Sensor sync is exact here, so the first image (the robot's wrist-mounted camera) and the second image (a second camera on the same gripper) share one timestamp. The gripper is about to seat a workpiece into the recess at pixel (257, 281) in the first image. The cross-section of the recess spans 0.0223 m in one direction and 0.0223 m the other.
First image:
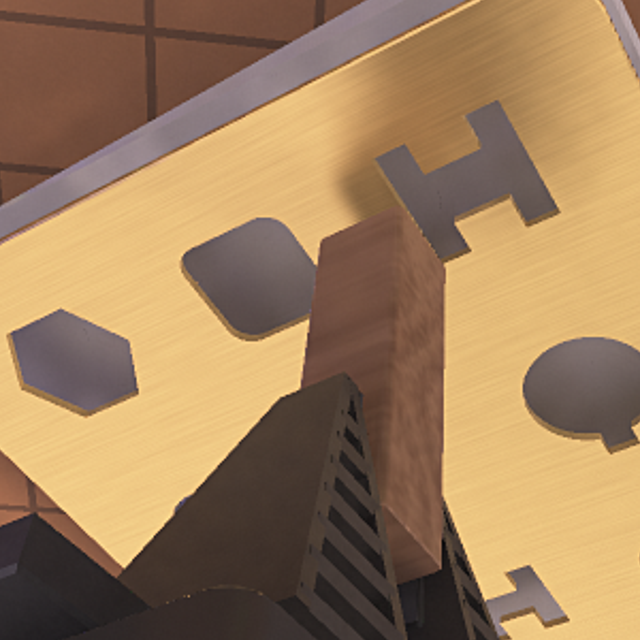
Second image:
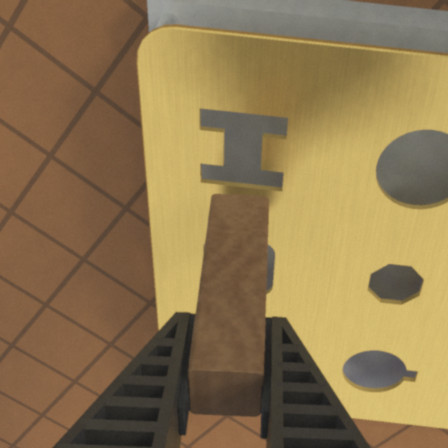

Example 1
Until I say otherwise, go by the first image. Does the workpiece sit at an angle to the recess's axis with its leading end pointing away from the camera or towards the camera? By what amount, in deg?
Towards, 4.0 degrees
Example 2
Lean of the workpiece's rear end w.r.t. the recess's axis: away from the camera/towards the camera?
Away
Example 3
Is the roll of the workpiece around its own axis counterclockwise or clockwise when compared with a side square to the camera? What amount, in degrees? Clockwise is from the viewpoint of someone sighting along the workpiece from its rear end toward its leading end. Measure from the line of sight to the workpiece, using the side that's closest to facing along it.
Counterclockwise, 34.2 degrees
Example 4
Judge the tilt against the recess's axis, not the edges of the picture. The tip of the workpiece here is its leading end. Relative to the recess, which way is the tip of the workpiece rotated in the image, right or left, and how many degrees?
Left, 3.0 degrees
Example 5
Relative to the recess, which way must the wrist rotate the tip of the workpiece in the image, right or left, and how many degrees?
Right, 3.0 degrees
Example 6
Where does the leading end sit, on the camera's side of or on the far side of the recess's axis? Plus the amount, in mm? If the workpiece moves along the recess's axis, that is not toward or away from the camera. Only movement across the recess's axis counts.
Camera's side, 17 mm
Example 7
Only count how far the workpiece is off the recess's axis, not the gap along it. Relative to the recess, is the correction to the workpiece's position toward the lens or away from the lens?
Away from the lens
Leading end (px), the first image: (383, 255)
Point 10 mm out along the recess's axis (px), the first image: (248, 315)
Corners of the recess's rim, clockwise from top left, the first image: (169, 258), (274, 208), (343, 304), (242, 348)
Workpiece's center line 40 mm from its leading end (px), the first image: (370, 431)
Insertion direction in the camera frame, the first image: [0.03, -0.63, 0.77]
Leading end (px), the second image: (239, 217)
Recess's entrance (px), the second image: (238, 267)
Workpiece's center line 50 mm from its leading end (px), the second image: (228, 353)
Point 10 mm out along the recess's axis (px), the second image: (234, 289)
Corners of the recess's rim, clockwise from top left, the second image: (203, 235), (276, 244), (272, 296), (203, 289)
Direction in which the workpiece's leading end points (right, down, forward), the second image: [0.00, -0.69, 0.72]
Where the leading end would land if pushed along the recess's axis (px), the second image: (243, 199)
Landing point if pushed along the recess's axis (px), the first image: (387, 227)
